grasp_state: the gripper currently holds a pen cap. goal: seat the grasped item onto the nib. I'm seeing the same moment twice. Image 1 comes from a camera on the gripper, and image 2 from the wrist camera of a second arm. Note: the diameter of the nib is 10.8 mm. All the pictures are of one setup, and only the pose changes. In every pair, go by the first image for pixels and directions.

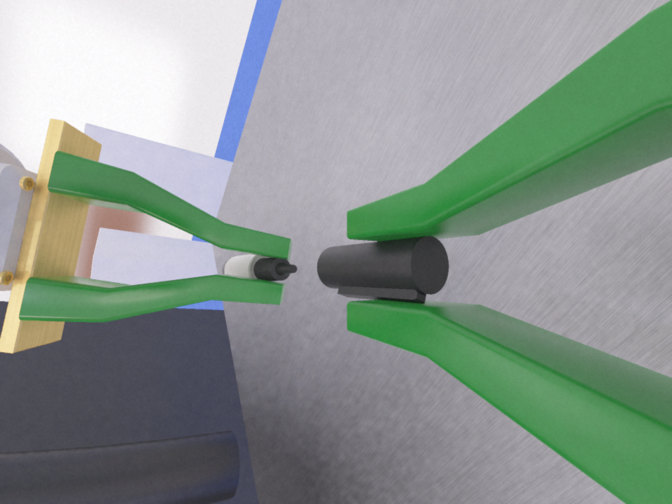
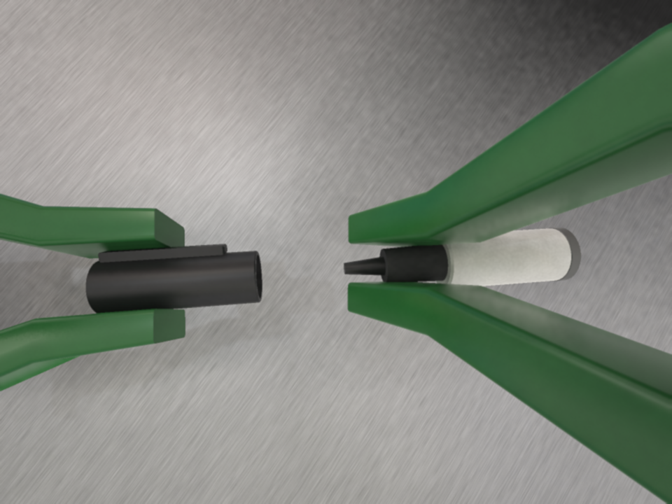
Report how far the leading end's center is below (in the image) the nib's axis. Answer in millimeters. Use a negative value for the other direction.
-0.1

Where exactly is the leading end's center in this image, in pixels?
(334, 267)

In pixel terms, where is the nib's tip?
(293, 268)

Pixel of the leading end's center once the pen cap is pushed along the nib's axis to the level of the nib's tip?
(299, 268)

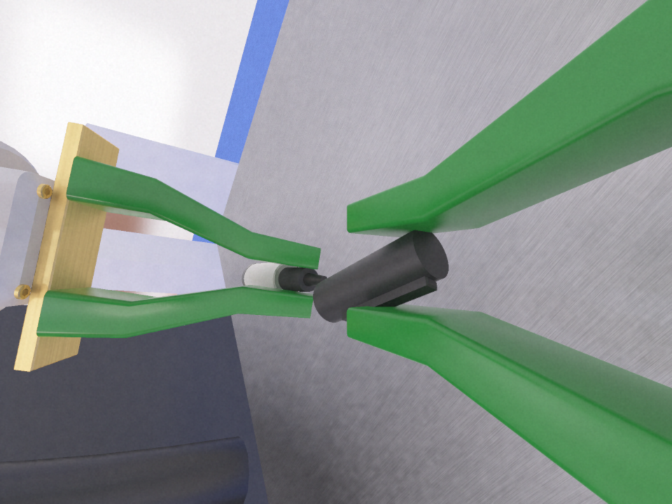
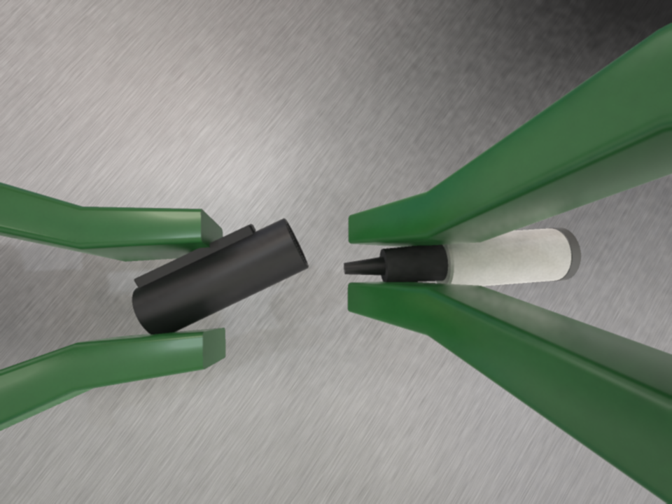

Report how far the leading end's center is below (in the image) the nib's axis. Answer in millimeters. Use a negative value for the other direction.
7.4

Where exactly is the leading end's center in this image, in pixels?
(329, 301)

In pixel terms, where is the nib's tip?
(324, 280)

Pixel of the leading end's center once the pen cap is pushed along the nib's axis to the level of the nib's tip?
(310, 299)

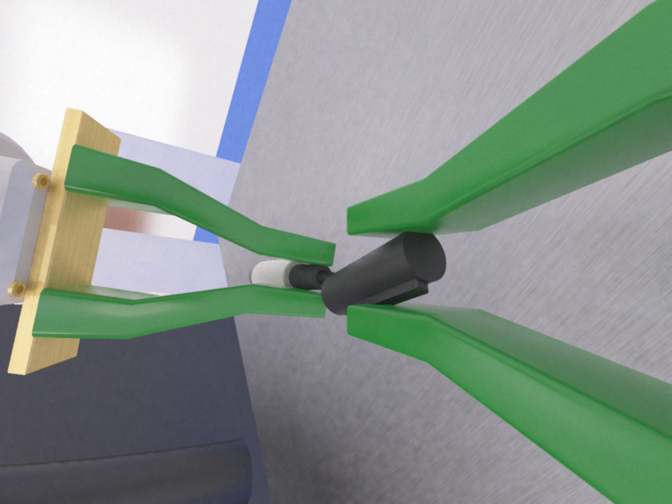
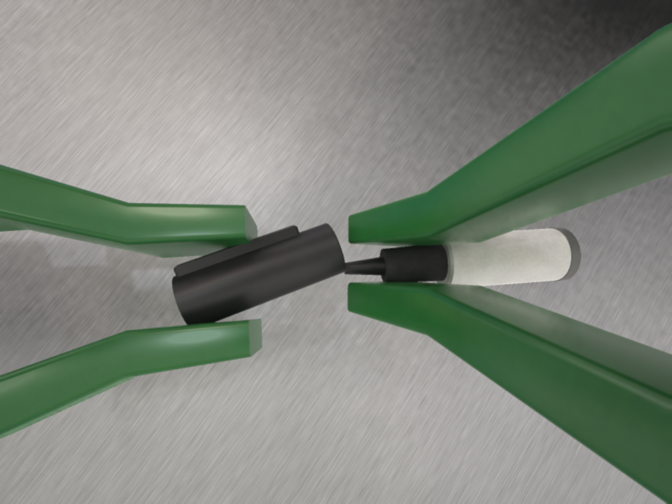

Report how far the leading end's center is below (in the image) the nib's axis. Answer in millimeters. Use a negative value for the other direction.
5.9

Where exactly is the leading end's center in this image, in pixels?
(339, 294)

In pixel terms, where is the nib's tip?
(339, 277)

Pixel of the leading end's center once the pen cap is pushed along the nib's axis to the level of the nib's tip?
(335, 294)

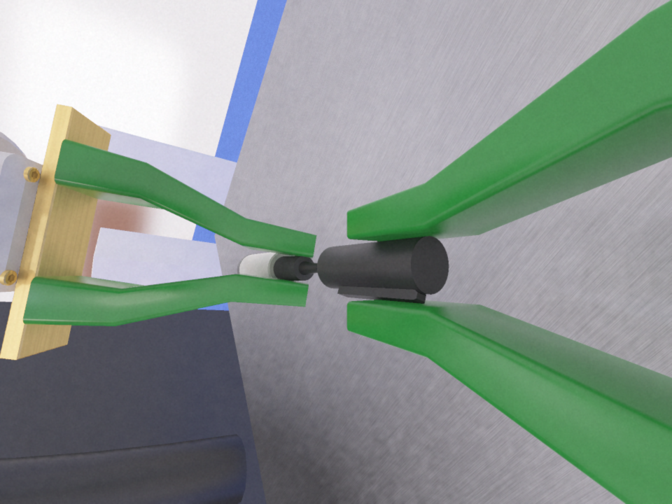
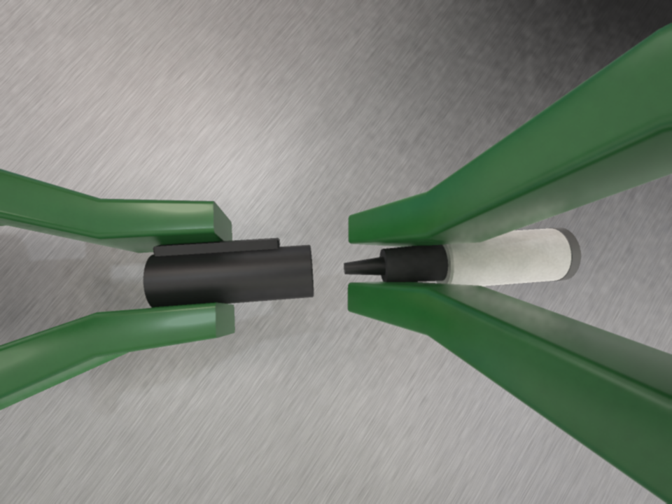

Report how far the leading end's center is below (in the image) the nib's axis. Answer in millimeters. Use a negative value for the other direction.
0.0

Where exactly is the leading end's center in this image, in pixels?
(334, 267)

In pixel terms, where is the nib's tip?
(319, 267)

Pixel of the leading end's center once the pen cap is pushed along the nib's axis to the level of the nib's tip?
(319, 267)

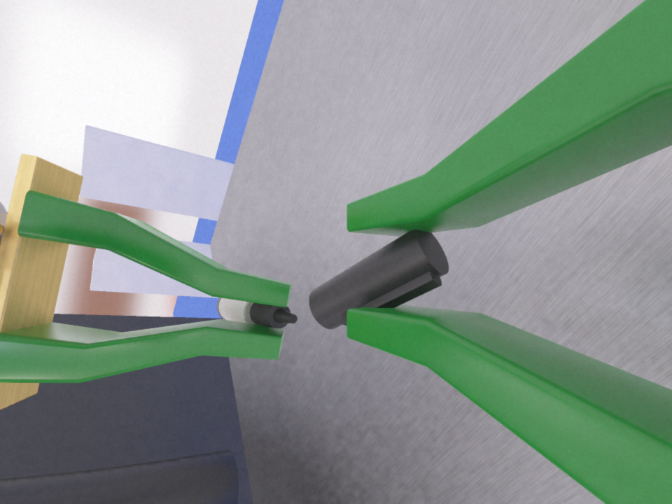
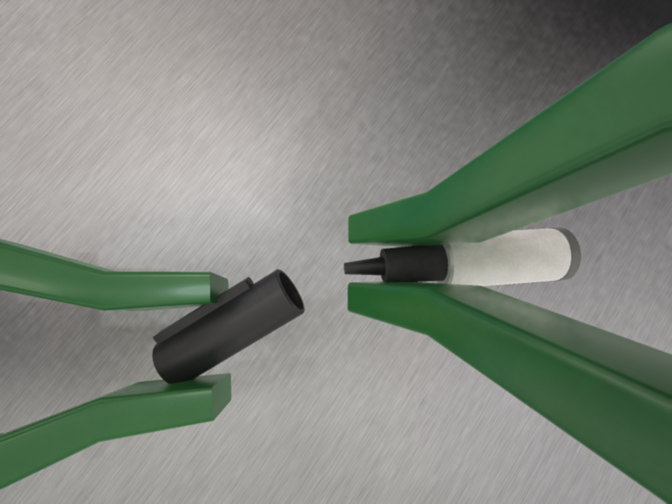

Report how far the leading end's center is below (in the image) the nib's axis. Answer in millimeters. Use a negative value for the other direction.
-5.4

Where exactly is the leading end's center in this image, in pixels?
(325, 308)

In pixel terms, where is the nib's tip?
(293, 318)

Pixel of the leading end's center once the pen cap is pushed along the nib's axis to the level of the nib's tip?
(301, 304)

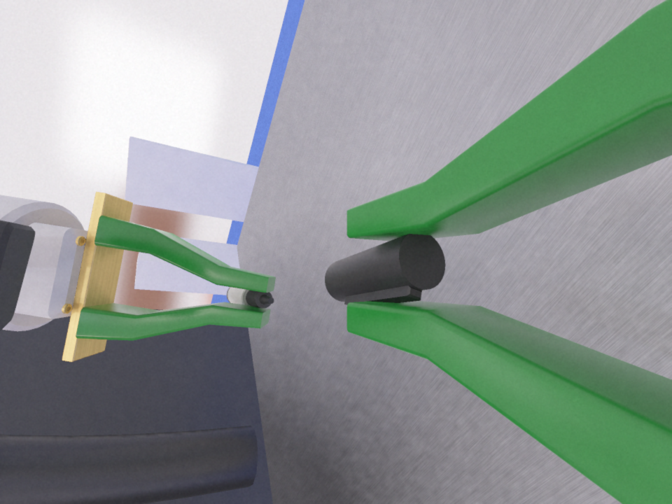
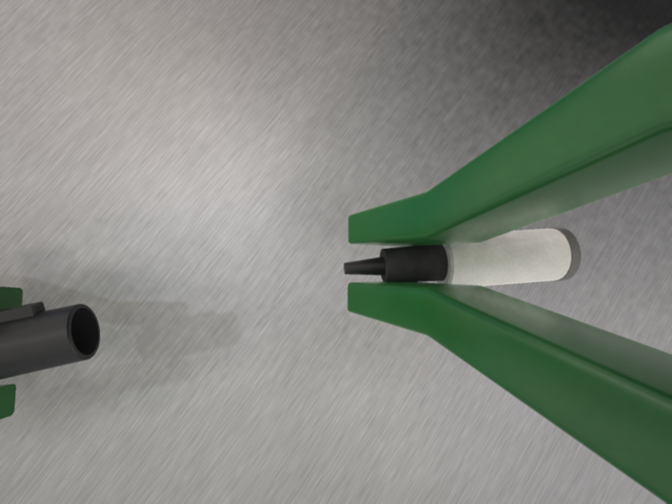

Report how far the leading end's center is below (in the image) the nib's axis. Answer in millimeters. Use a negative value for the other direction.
-11.5

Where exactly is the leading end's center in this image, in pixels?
(343, 281)

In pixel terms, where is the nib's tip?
(271, 300)

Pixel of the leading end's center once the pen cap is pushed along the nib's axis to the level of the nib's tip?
(274, 278)
